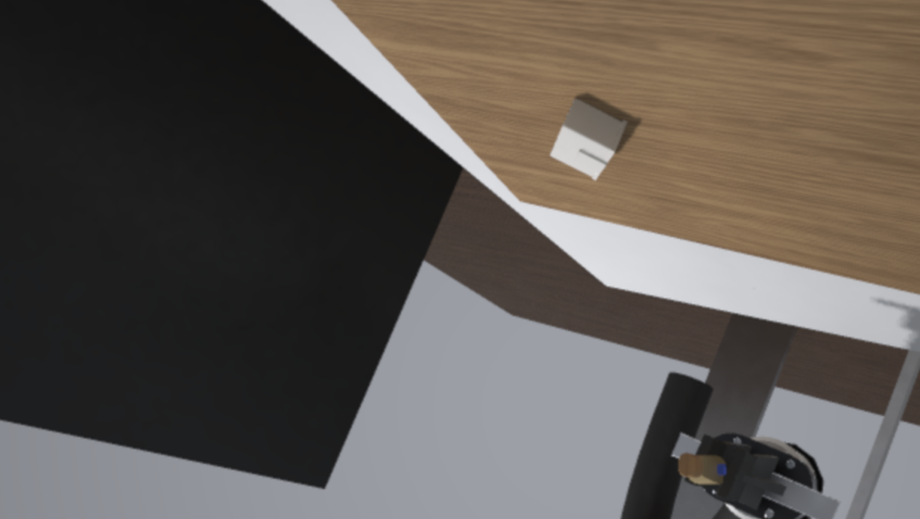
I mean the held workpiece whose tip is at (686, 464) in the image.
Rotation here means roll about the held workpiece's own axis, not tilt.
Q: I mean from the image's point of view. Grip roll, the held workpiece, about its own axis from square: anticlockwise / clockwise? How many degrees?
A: Anticlockwise, 25.3°
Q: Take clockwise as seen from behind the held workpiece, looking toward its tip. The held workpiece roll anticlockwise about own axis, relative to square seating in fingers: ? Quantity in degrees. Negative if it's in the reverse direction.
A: -25.3
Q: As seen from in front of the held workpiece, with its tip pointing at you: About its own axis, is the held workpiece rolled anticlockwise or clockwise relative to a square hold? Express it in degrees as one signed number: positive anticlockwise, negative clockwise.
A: 25.3
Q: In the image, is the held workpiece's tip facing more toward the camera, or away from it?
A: Toward
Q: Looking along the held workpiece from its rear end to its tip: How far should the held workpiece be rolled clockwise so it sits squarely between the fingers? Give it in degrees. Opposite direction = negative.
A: -25.3
